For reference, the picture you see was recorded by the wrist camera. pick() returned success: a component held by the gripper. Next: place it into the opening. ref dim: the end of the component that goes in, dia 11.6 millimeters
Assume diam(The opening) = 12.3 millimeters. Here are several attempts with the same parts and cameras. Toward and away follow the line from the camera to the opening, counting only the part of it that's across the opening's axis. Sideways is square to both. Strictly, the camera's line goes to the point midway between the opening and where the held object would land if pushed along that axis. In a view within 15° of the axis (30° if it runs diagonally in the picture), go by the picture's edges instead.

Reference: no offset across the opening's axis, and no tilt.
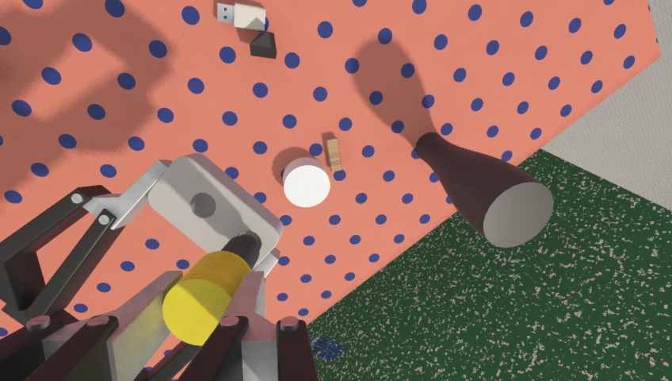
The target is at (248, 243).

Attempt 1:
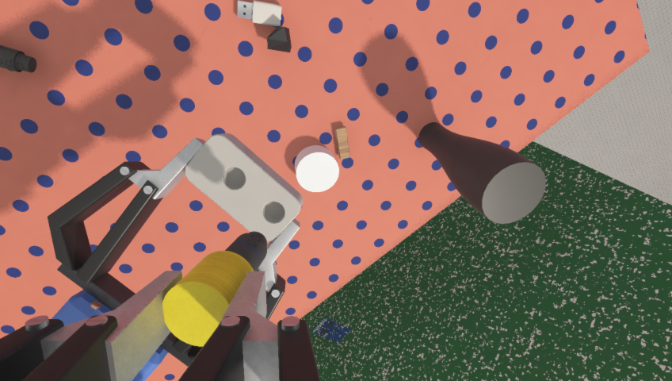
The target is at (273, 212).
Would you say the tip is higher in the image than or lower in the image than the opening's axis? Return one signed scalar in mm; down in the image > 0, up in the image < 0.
+7.4
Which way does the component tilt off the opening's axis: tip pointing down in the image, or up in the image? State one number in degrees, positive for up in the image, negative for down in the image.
+2
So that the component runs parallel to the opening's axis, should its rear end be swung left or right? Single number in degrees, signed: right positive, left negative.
+5

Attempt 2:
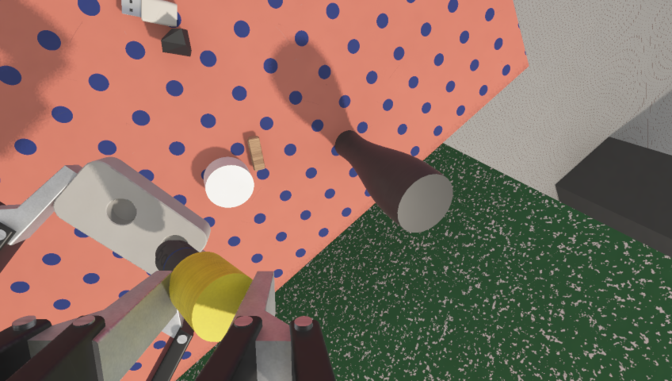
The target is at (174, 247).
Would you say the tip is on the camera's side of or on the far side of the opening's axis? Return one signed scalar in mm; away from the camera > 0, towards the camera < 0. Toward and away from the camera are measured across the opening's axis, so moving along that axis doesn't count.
-1.9
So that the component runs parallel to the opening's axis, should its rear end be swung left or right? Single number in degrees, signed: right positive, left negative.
-25

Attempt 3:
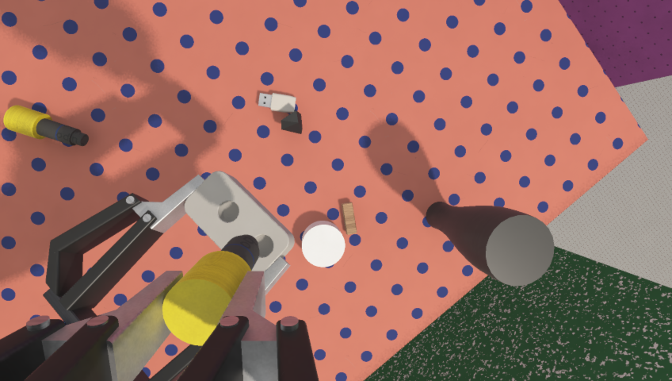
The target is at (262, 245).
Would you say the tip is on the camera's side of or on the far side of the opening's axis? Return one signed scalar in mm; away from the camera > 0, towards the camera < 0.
0.0
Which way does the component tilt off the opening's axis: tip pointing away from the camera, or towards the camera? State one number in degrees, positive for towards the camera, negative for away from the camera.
-5
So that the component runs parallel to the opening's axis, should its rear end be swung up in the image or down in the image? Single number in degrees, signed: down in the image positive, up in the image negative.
-21

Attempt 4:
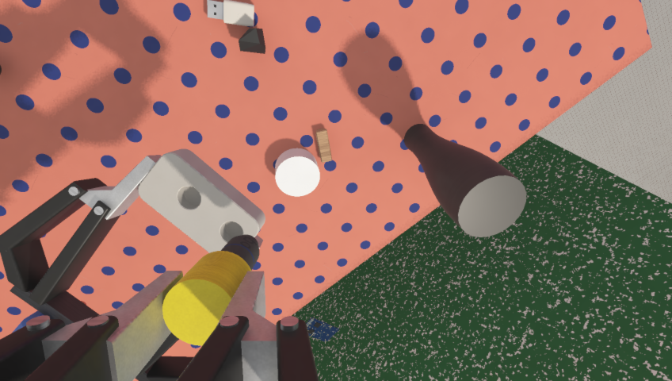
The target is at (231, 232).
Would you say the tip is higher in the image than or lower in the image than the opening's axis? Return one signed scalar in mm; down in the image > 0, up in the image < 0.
-0.3
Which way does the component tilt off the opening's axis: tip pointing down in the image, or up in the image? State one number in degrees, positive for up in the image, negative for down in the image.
-2
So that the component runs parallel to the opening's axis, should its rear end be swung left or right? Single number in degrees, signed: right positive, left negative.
-1

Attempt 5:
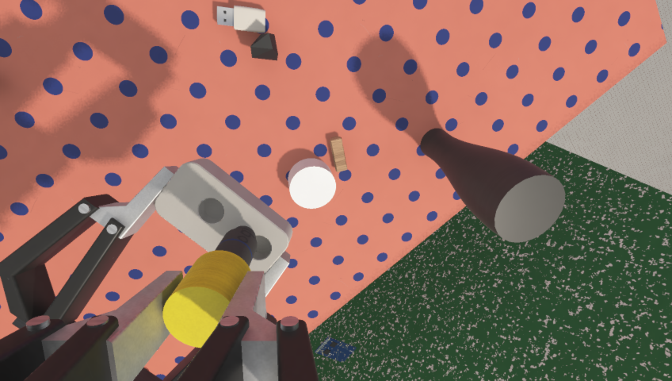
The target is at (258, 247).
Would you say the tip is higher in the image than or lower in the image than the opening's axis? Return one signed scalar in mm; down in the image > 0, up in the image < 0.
-6.1
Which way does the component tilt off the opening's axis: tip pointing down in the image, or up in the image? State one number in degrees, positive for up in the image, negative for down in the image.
+6
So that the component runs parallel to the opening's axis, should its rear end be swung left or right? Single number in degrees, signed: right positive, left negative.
-1

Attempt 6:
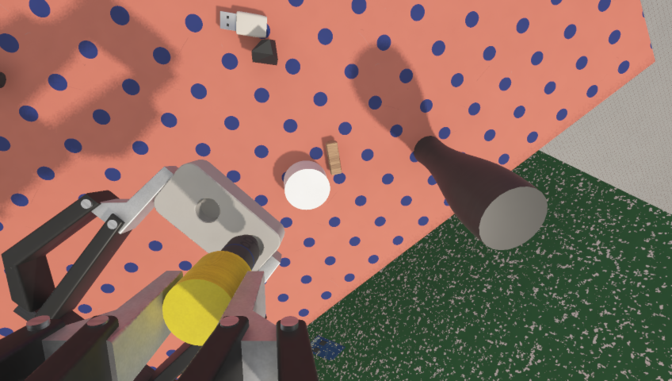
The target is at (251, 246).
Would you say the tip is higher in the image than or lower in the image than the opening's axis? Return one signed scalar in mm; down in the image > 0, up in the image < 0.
-3.9
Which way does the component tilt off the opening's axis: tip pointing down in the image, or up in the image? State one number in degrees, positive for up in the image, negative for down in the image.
0
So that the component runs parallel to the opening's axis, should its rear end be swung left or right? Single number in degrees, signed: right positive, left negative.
0

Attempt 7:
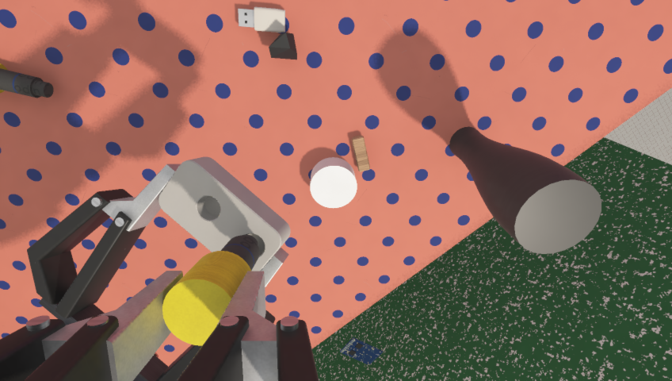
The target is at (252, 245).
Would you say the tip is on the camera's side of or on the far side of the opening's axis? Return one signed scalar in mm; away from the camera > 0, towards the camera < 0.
+0.5
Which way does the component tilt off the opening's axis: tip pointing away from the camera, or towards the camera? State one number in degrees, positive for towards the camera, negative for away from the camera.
-7
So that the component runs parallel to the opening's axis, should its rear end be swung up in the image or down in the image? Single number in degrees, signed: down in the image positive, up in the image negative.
-6
